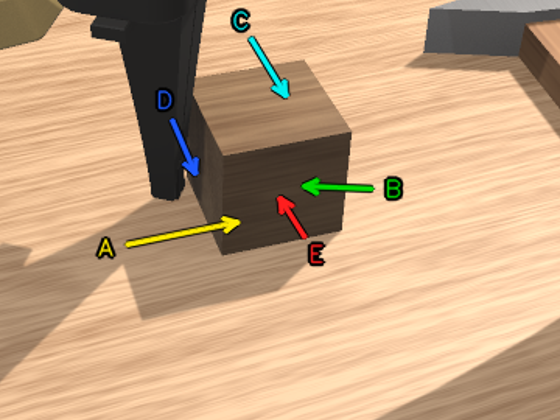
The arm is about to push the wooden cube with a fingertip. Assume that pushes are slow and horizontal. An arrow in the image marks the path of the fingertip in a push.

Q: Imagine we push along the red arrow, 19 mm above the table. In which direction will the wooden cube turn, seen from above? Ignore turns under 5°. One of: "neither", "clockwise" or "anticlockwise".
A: neither
